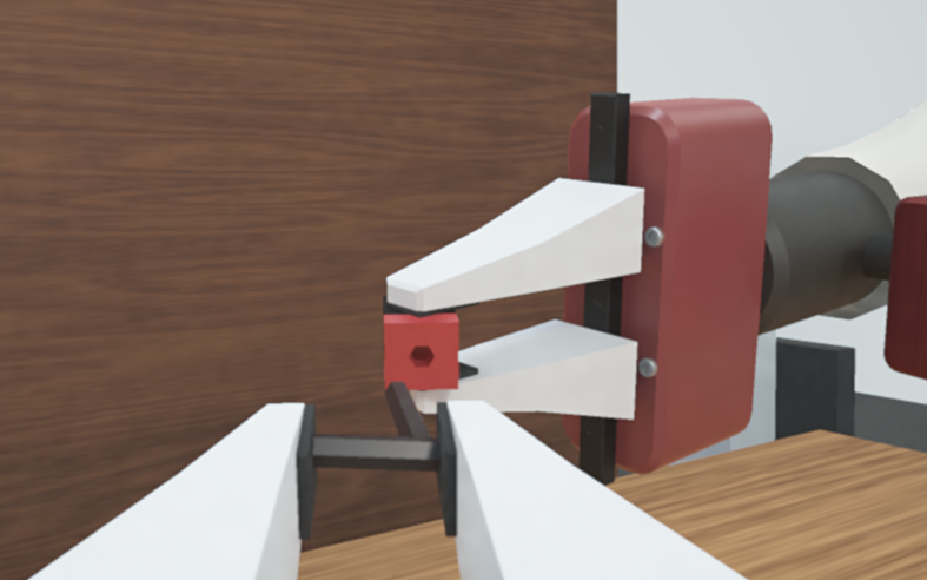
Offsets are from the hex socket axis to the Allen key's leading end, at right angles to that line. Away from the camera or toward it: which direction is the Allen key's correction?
Away from the camera.
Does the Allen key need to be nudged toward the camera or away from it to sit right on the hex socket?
Away from it
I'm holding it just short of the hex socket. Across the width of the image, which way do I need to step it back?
To the right.
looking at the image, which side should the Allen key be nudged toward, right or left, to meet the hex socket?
right
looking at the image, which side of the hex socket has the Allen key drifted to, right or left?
left
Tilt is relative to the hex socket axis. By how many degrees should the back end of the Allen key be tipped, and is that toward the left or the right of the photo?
4°, toward the left.
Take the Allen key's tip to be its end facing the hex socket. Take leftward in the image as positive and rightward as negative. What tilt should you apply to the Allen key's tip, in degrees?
-4°
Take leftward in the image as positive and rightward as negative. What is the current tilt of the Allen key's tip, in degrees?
4°
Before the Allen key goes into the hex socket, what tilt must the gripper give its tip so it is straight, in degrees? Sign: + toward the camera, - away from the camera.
+8°
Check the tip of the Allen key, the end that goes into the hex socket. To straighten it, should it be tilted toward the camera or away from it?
Toward the camera
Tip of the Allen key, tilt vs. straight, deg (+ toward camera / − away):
-8°
